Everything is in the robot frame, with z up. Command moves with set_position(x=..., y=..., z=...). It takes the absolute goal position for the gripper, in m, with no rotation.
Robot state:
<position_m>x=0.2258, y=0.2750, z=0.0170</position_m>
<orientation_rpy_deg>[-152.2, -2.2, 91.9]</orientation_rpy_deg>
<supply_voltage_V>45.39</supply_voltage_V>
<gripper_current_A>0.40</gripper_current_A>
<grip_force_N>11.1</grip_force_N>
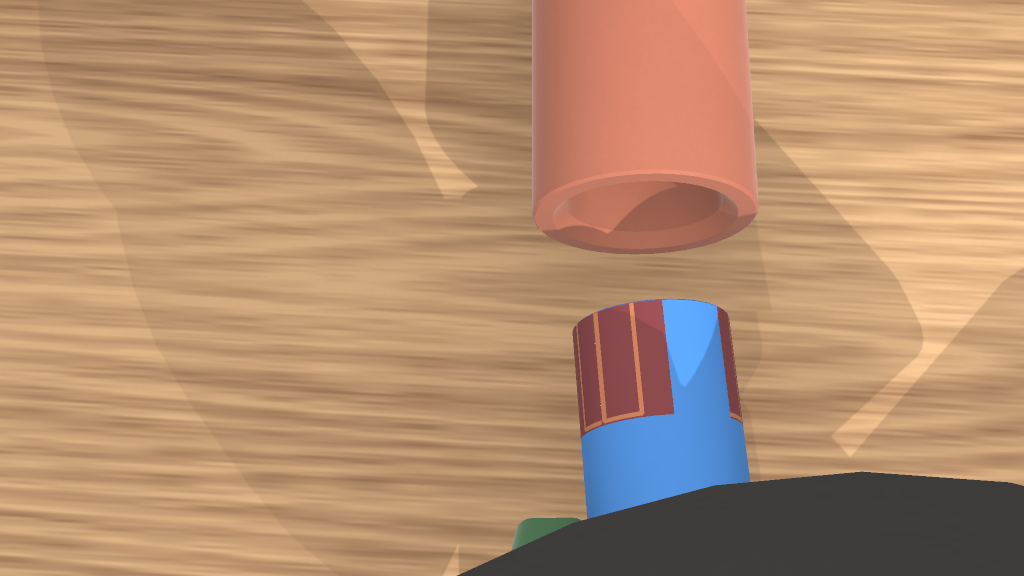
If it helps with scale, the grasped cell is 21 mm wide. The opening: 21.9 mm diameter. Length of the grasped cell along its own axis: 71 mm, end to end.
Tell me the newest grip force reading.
11.1 N
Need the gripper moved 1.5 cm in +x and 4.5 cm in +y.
set_position(x=0.2408, y=0.3200, z=0.0170)
